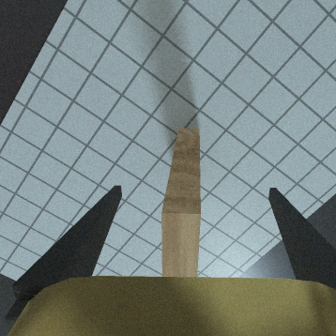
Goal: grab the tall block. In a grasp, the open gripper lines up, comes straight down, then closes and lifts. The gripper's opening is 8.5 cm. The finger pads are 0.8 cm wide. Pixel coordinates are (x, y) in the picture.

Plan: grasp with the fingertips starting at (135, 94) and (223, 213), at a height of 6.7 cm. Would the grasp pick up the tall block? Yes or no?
No
